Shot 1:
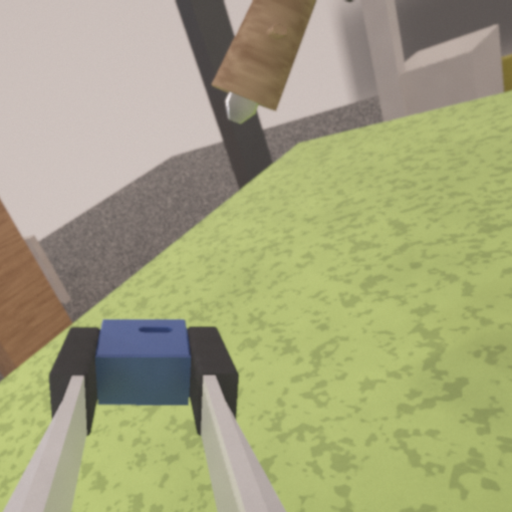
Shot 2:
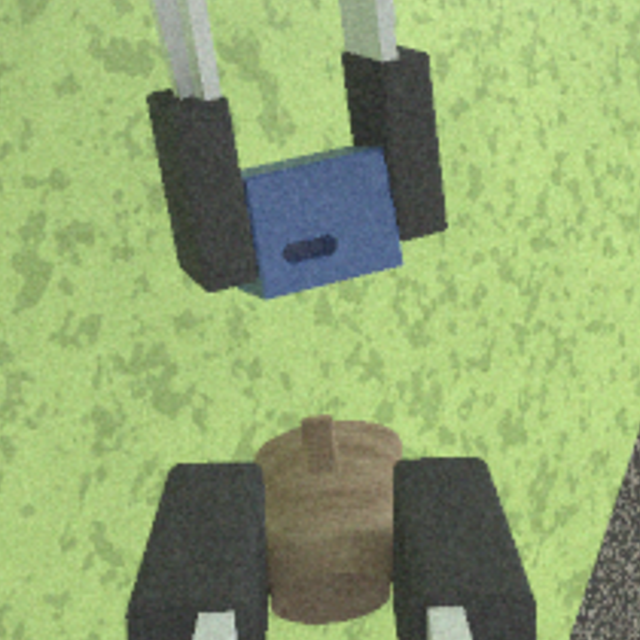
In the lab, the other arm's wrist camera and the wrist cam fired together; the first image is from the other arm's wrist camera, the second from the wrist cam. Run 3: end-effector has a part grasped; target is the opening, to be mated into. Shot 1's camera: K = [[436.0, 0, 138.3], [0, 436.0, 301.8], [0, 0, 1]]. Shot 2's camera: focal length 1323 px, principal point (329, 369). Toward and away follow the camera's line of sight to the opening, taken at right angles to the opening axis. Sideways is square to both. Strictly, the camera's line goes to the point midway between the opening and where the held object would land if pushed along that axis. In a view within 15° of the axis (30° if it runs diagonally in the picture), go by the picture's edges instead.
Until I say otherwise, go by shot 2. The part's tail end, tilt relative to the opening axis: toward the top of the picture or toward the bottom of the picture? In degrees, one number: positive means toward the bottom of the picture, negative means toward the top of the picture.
13

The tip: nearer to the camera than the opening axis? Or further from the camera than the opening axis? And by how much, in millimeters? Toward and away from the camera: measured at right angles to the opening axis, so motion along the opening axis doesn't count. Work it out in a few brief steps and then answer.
Shot 2: tip at (327, 437), opening at (310, 249)
Shot 1: tip at (234, 121), opening at (155, 329)
Let g be the gap along the axis, d the offset away from shot 2's camera, and s the offset downward in shot 2
s ≈ 22.9 mm
In shot 2 it looks 7.5 mm out along the axis: 0.35 g + 0.93 d - 0.15 s = 7.5
In shot 1 it looks 53.0 mm out along the axis: 0.87 g + 0.28 d + 0.41 s = 53.0
Solving: g = 52.7 mm, d = -8.1 mm
Answer: nearer, 8.1 mm

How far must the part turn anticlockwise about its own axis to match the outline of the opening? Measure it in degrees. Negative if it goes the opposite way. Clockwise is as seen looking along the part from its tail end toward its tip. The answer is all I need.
2

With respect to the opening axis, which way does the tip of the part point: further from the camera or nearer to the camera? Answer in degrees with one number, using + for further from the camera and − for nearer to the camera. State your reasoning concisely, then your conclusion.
Tip at (327, 437)
30 mm back along its center line: (329, 537)
If it were straight, that would be at (432, 502)
The difference has a component of 72.1 px nearer to the camera
At about 8.96 px/mm, that's 72.1 / 8.96 = 8.0 mm
Its tail end leans asin(8.0 / 30) = 15° that way, so its tip points further from the camera
Answer: 15
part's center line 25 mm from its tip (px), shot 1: (280, 11)
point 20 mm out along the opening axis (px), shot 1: (156, 262)
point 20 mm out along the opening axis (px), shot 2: (356, 261)
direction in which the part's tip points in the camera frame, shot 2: [-0.01, -0.28, 0.96]
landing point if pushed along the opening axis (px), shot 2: (210, 364)
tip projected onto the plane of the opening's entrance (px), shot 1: (219, 306)

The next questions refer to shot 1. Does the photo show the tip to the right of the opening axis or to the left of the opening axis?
right

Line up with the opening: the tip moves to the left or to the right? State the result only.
left
